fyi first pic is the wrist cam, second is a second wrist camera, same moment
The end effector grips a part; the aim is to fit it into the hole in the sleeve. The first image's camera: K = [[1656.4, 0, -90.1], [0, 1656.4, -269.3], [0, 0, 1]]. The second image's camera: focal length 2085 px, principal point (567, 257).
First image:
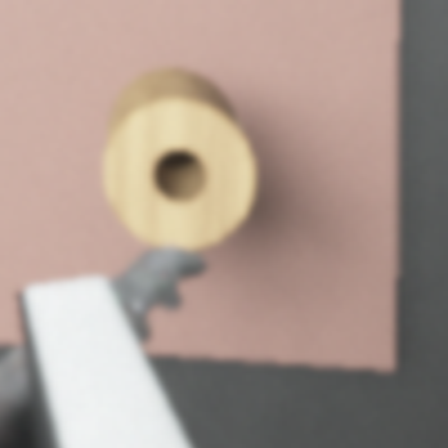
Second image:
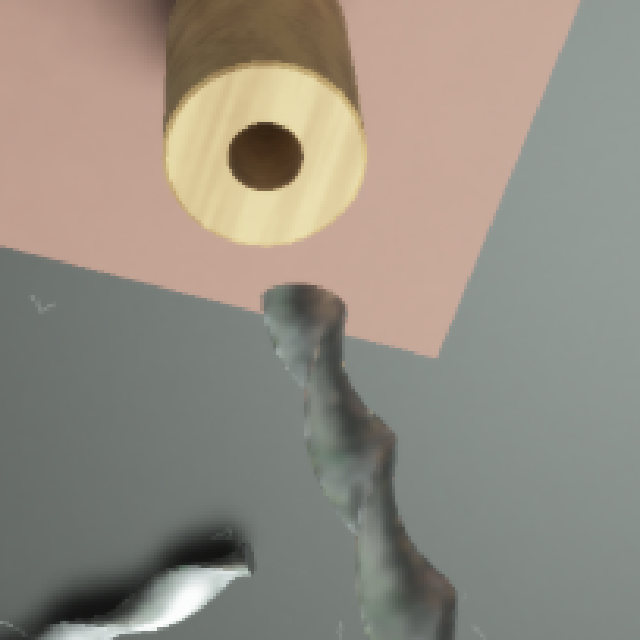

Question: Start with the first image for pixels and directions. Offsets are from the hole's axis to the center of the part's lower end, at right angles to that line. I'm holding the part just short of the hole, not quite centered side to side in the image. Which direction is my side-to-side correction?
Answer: Rightward.
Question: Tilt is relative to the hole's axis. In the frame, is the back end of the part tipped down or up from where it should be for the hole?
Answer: up
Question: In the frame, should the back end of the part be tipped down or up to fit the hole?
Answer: down
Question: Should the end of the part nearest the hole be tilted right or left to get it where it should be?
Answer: left
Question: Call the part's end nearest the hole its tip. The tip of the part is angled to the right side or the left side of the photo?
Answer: It is angled to the right side.
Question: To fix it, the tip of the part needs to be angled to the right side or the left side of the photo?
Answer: It needs to be angled to the left side.
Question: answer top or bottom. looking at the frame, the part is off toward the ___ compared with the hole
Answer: bottom
